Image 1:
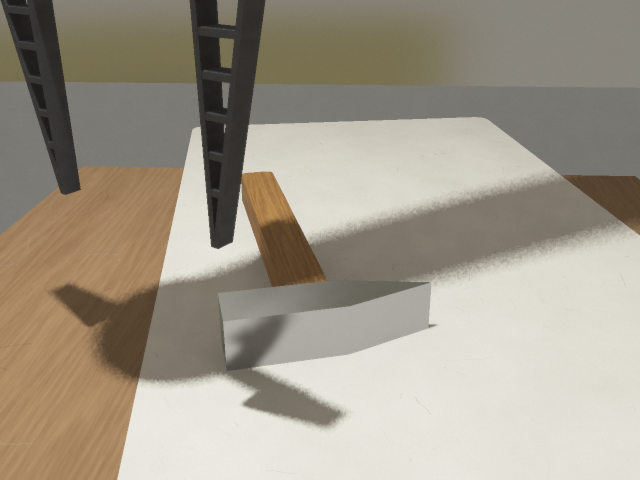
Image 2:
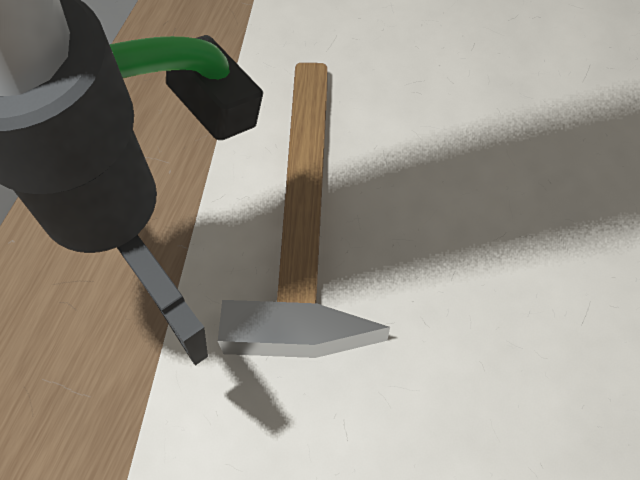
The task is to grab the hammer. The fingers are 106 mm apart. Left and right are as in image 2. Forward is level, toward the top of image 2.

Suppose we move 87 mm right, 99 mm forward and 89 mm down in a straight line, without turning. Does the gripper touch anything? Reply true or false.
true
